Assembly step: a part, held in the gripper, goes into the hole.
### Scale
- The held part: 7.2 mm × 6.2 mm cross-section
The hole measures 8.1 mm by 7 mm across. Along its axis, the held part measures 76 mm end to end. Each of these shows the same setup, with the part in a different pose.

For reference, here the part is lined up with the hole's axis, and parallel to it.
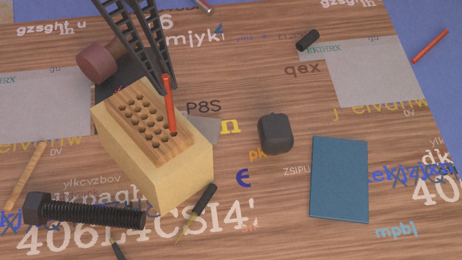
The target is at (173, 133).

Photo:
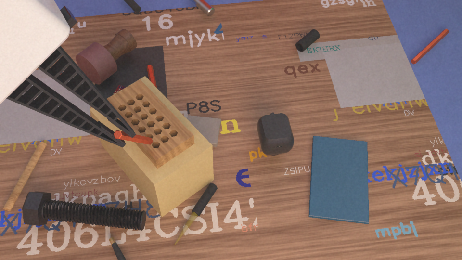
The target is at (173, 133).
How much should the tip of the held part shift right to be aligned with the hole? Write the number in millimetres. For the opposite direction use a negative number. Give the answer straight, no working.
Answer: 22.9
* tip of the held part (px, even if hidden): (149, 141)
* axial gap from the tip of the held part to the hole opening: 7.9 mm

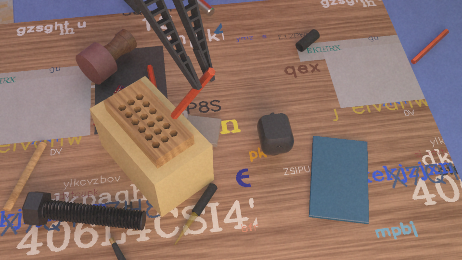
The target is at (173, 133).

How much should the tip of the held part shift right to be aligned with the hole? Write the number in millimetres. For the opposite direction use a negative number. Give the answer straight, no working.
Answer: -2.5
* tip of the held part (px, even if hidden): (173, 116)
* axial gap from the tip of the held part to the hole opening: 31.5 mm

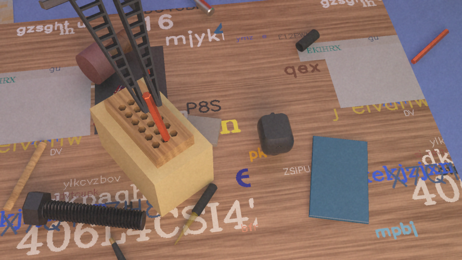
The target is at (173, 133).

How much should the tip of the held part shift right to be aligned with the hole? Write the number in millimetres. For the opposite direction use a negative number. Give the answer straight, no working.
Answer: 7.0
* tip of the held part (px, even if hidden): (166, 138)
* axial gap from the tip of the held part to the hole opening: 2.2 mm

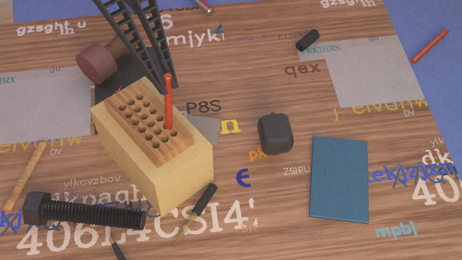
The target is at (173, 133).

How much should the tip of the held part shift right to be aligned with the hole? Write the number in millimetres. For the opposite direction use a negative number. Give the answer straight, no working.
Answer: 3.2
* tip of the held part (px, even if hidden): (169, 127)
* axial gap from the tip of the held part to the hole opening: 1.2 mm
